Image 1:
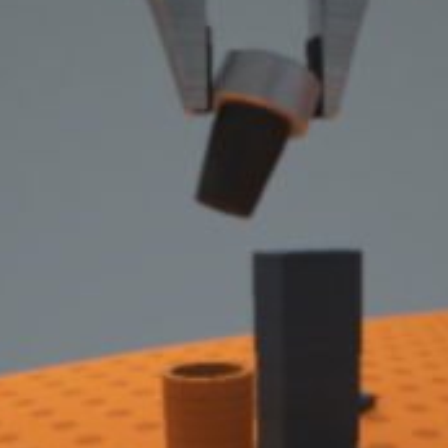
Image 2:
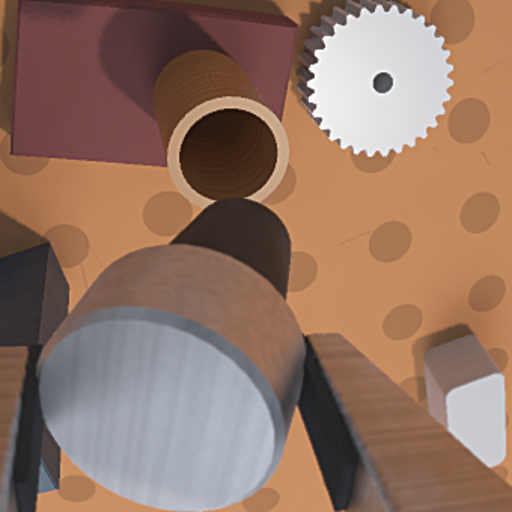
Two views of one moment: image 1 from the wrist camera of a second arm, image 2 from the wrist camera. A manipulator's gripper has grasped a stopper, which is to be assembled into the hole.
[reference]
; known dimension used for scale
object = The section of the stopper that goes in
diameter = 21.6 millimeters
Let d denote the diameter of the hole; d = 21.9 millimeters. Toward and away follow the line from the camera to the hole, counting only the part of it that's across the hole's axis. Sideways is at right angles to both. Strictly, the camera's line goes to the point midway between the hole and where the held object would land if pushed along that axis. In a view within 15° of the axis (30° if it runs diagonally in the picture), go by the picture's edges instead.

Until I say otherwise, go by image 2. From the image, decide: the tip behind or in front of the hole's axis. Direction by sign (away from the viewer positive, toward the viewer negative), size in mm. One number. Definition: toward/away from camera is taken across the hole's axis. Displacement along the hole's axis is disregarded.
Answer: -4.6
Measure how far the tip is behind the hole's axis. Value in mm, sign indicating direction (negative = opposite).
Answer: -4.6
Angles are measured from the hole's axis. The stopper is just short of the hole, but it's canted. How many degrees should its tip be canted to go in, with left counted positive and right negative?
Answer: +21°
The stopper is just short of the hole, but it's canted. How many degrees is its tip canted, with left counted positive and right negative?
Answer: -21°
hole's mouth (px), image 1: [207, 369]
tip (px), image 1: [222, 208]
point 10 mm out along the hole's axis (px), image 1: [205, 336]
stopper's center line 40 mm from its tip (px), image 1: [267, 84]
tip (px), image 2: [240, 245]
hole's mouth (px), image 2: [228, 156]
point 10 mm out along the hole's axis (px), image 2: [236, 173]
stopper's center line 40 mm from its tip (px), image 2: [164, 399]
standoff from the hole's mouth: 47.0 mm
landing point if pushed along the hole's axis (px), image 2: [203, 145]
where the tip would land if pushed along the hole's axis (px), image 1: [228, 369]
